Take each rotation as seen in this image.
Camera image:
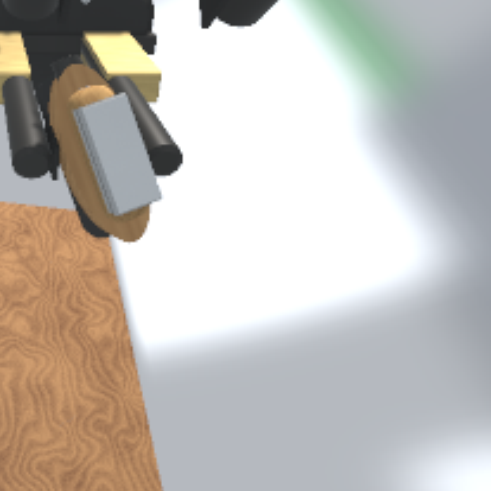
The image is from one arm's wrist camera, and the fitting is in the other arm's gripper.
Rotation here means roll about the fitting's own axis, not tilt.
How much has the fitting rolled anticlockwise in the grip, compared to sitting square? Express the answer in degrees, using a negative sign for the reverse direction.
19
